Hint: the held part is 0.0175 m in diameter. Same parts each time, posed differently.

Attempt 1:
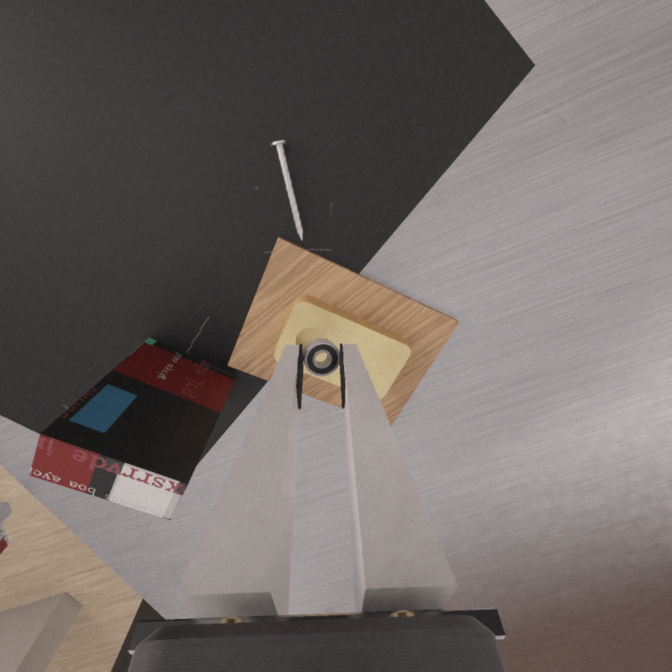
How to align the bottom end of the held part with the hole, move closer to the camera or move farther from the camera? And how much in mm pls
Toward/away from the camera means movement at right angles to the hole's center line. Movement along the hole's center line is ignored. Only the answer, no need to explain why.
3.5 mm farther
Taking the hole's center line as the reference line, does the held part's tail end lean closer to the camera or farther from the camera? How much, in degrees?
9 degrees closer
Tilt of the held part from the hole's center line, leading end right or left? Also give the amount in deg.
9 degrees left
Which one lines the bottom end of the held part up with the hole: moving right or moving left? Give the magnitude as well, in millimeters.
4.8 mm left
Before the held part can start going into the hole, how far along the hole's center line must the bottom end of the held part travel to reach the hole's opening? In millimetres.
22.0 mm

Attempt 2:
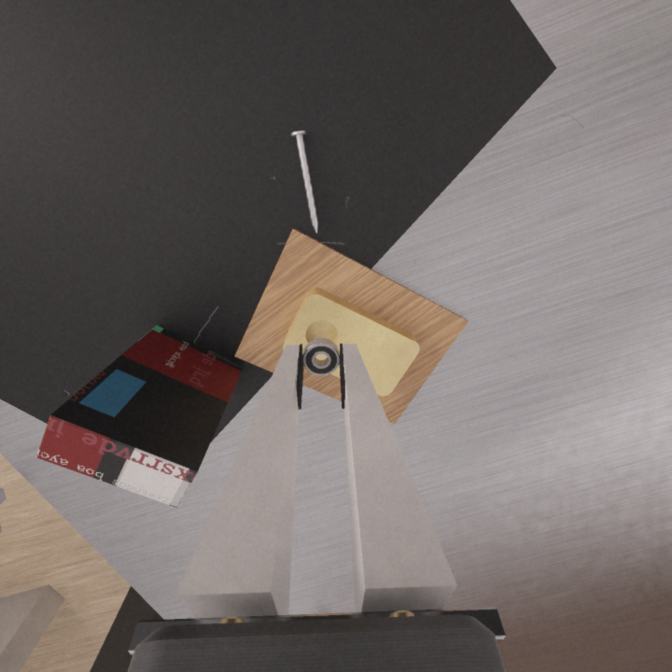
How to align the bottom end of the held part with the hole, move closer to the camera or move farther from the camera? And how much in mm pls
0.0 mm
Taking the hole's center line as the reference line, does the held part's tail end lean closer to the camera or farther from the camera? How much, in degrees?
0 degrees
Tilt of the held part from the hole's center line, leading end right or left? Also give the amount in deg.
0 degrees
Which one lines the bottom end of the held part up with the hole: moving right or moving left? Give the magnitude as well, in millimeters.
0.0 mm
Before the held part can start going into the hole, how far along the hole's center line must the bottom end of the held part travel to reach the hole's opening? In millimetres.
22.6 mm

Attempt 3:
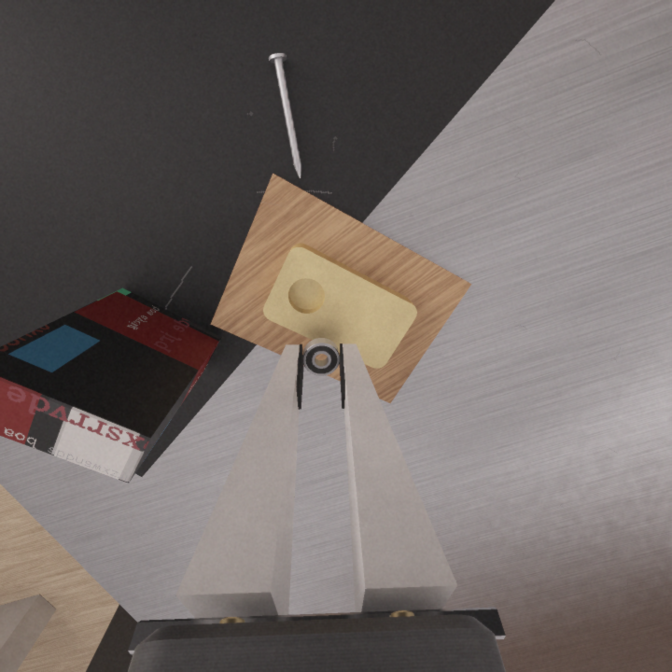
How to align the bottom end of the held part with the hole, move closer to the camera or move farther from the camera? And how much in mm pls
25.6 mm closer
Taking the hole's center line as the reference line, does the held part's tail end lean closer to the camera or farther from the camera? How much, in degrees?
0 degrees
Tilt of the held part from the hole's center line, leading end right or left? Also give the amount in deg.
3 degrees left
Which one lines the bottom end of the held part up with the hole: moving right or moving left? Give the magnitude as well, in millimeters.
9.3 mm left
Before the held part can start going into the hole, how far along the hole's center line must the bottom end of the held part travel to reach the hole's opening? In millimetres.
10.4 mm

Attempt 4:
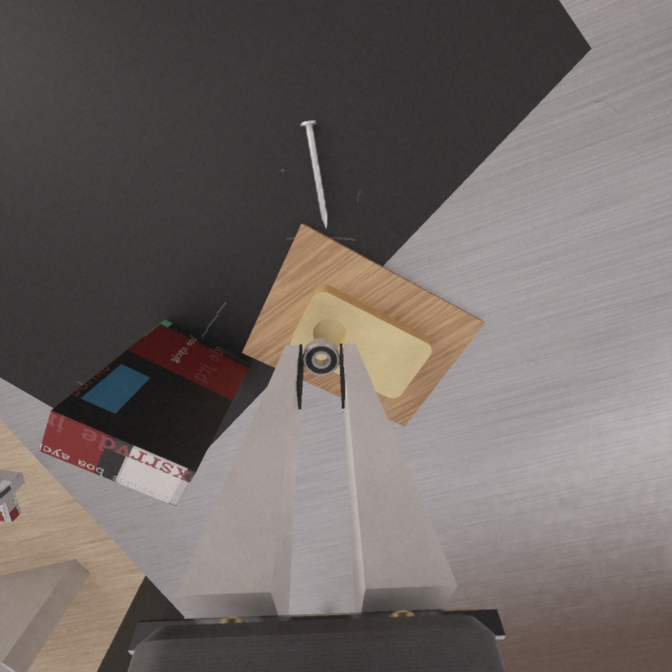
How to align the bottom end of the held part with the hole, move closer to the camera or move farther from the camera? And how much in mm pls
2.9 mm closer
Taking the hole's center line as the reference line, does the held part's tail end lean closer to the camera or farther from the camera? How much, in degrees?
2 degrees closer
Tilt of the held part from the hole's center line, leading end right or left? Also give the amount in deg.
3 degrees left
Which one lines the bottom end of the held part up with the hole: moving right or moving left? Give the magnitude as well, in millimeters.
2.8 mm right
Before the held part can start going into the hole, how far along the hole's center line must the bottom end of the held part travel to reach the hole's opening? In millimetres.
17.7 mm

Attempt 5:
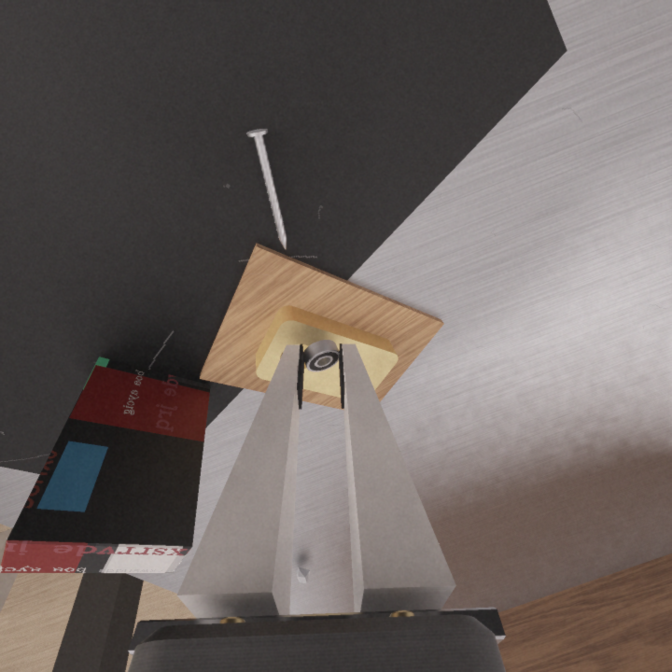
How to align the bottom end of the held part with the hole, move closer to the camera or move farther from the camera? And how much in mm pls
6.3 mm farther
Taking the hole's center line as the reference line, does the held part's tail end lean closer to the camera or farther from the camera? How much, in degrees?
17 degrees farther
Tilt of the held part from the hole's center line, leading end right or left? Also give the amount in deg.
8 degrees left
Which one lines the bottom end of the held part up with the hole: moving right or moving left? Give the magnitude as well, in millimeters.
11.1 mm left
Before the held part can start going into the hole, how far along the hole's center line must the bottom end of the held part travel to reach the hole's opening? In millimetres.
5.6 mm

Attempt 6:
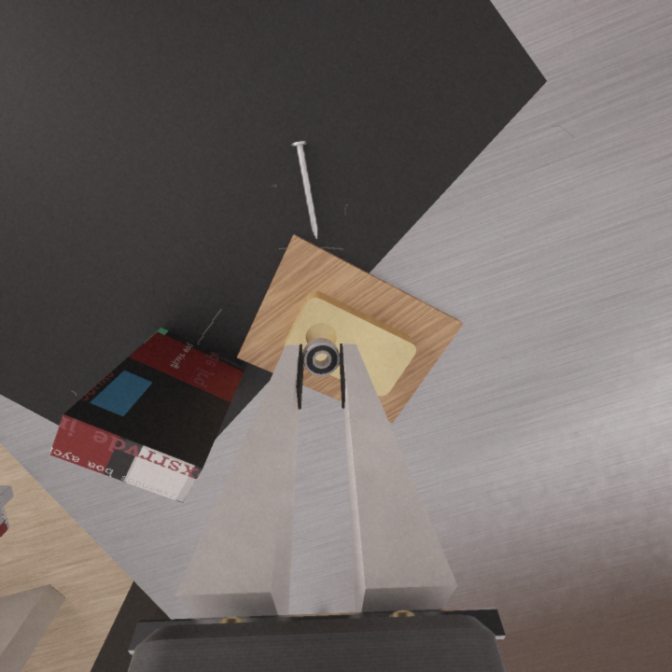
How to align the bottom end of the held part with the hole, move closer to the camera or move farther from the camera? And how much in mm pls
3.5 mm farther
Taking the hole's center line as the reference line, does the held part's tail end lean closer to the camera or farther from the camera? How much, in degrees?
4 degrees closer
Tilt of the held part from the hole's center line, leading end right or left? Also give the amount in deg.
6 degrees left
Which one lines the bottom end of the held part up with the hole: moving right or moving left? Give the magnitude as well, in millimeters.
0.2 mm right
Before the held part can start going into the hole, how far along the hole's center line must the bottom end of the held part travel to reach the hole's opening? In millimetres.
28.2 mm
